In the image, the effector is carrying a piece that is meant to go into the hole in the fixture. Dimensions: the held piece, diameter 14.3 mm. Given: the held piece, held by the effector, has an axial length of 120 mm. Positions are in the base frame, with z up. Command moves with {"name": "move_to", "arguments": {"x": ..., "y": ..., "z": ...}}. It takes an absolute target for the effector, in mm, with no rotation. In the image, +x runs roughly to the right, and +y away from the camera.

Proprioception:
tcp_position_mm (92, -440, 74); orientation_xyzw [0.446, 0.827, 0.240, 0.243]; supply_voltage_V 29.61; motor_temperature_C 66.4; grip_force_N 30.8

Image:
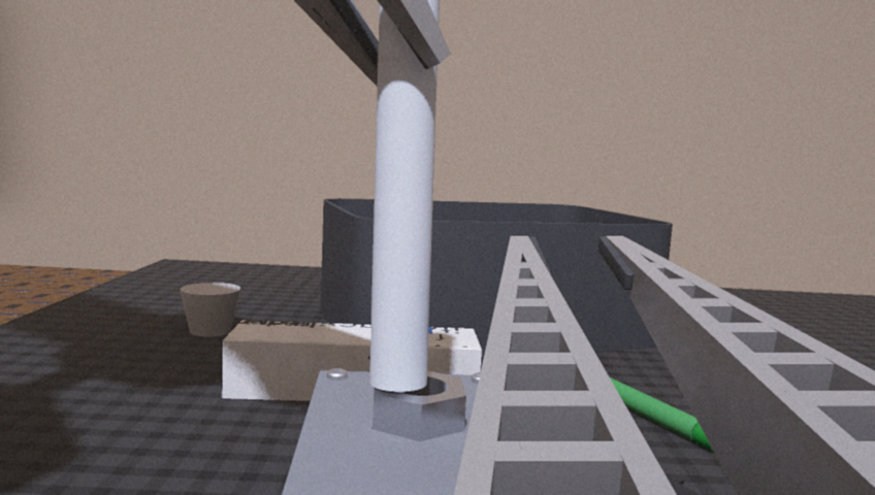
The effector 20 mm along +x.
{"name": "move_to", "arguments": {"x": 112, "y": -440, "z": 74}}

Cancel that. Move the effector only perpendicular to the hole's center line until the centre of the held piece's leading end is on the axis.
{"name": "move_to", "arguments": {"x": 97, "y": -440, "z": 74}}
